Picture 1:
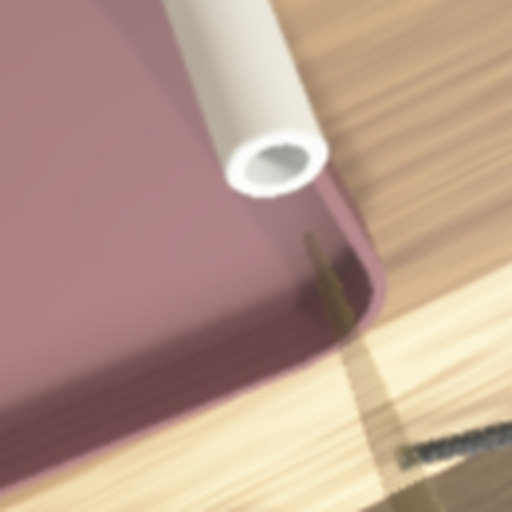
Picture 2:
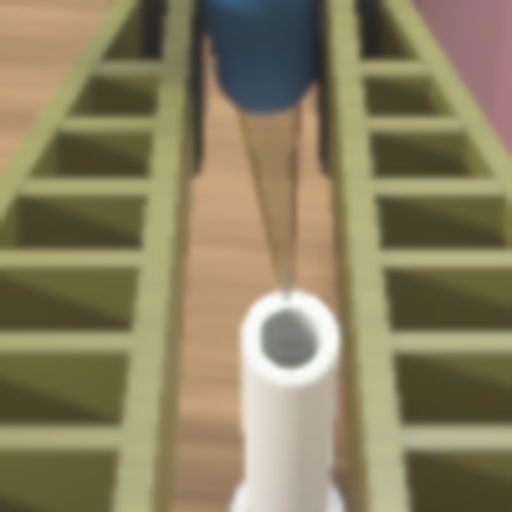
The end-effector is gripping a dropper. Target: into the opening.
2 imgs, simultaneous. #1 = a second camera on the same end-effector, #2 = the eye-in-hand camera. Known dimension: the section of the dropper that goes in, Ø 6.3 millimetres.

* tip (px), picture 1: (308, 235)
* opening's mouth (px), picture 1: (277, 165)
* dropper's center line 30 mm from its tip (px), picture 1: (405, 483)
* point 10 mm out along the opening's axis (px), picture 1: (307, 244)
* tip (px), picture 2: (286, 298)
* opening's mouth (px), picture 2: (289, 337)
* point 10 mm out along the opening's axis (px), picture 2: (290, 297)
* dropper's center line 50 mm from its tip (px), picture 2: (267, 90)
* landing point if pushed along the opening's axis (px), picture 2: (286, 334)
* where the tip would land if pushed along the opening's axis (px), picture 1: (282, 165)
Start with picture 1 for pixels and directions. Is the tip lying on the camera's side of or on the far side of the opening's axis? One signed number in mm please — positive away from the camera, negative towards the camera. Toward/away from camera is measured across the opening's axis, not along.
0.3
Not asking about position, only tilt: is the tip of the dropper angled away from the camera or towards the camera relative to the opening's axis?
away
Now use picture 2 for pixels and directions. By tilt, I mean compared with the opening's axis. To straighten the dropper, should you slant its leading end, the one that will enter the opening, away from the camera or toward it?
toward
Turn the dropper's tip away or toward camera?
toward
